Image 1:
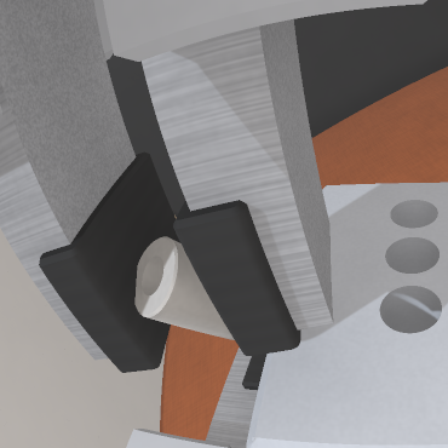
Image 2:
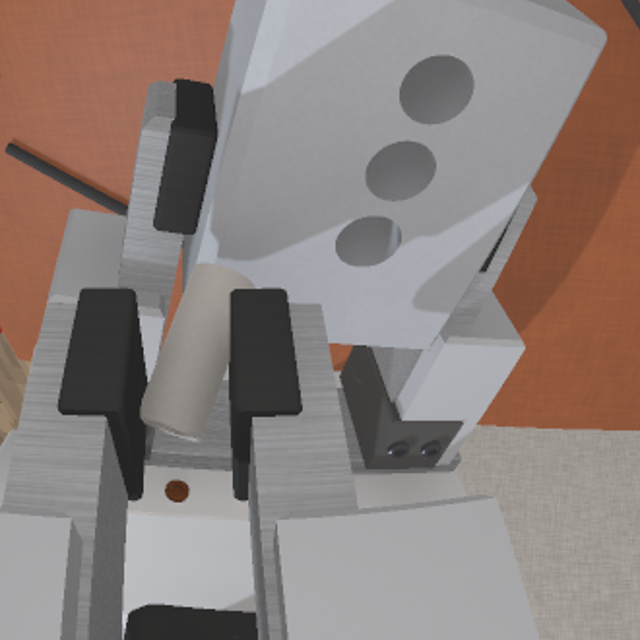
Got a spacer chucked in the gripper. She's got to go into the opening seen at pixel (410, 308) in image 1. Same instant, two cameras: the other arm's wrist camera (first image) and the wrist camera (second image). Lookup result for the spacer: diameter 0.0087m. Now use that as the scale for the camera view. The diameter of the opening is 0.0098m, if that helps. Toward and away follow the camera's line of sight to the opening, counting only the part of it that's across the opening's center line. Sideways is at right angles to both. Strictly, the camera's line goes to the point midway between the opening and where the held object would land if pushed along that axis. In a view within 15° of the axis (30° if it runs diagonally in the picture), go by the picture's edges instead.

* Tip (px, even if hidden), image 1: (272, 318)
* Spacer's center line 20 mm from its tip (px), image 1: (163, 279)
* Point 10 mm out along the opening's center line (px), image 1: (406, 261)
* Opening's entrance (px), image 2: (368, 242)
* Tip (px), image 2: (224, 278)
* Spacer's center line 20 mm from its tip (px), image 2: (172, 418)
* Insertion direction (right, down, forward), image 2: [-0.11, -0.61, 0.78]
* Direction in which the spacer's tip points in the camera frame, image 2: [0.29, -0.83, 0.48]
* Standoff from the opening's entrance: 4.8 mm
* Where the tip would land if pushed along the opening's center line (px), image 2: (222, 254)
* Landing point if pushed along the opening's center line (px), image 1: (281, 337)
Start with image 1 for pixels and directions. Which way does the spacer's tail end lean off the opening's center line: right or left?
Left
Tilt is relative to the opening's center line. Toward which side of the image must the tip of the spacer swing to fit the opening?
Left
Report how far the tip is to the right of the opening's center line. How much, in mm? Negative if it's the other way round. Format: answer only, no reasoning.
-20.7
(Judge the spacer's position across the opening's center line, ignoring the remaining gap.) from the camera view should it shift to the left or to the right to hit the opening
to the right
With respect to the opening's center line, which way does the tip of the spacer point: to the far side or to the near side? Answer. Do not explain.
Far side
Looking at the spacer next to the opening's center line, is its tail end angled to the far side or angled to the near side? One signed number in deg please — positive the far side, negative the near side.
-21
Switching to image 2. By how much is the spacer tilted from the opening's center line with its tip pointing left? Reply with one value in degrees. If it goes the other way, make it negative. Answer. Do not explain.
-26
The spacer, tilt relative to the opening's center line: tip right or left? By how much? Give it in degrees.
Right, 26 degrees
